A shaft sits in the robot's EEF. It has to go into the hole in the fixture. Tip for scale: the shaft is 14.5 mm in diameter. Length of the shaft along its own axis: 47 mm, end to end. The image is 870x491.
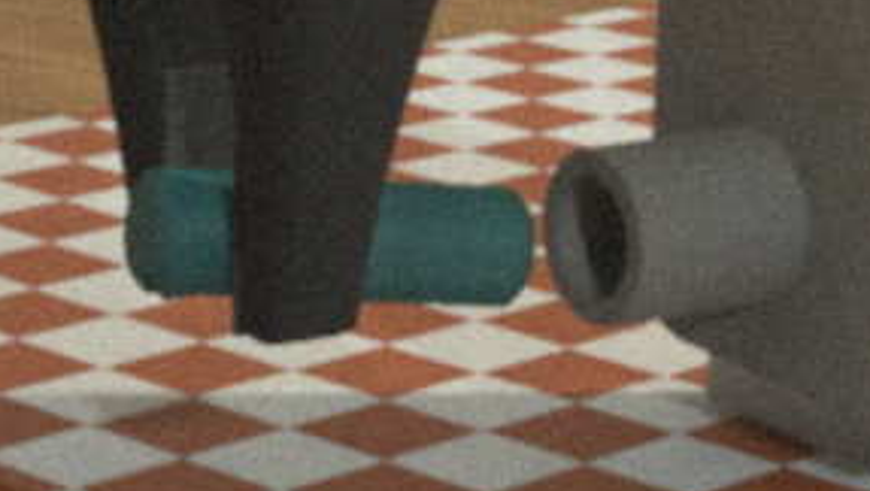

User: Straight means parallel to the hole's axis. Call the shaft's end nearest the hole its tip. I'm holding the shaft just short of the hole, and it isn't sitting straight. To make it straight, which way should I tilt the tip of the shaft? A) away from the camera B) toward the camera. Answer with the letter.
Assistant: A
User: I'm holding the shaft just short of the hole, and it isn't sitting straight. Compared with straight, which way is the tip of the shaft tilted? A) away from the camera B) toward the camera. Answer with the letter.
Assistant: B
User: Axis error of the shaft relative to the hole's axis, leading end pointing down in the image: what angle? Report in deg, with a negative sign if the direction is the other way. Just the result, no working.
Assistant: 10
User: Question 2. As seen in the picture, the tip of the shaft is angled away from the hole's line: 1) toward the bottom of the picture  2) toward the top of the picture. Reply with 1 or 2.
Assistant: 1
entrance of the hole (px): (591, 238)
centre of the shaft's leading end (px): (514, 247)
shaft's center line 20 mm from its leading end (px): (359, 240)
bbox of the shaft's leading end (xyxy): [494, 198, 535, 296]
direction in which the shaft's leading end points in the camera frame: [0.89, 0.07, 0.46]
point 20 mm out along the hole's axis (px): (452, 259)
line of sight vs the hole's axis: 56 degrees
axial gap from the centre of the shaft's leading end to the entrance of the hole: 0.0112 m
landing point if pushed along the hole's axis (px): (591, 235)
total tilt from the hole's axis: 12 degrees
